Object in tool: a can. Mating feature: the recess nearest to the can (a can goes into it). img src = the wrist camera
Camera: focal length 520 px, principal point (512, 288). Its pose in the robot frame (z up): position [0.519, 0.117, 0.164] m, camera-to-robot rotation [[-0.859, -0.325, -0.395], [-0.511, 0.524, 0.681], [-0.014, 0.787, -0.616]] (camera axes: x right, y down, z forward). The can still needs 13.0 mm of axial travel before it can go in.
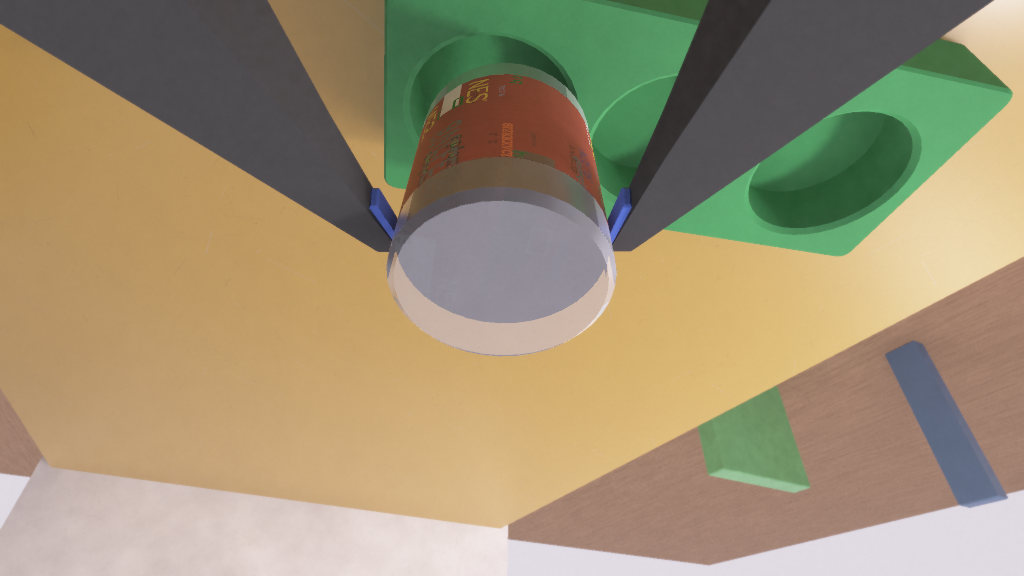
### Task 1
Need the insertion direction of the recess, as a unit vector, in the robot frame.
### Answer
[0.00, 0.00, -1.00]

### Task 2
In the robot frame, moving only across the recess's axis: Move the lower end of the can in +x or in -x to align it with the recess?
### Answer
+x

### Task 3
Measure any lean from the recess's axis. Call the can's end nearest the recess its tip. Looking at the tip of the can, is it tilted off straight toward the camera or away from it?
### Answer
Away

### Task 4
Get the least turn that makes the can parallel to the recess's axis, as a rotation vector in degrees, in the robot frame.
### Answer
[-7, -4, 0]
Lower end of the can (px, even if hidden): (506, 143)
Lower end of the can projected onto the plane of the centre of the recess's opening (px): (506, 120)
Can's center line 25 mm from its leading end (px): (504, 185)

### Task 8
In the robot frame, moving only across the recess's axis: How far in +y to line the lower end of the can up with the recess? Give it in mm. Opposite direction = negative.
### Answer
+2
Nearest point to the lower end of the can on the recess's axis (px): (489, 142)
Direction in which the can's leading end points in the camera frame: [0.01, -0.70, 0.72]
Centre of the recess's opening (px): (491, 119)
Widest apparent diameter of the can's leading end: 152 px
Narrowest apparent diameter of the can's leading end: 138 px
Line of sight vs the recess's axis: 34 degrees
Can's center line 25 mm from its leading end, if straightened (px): (504, 195)
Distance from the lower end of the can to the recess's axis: 5 mm
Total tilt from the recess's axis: 8 degrees
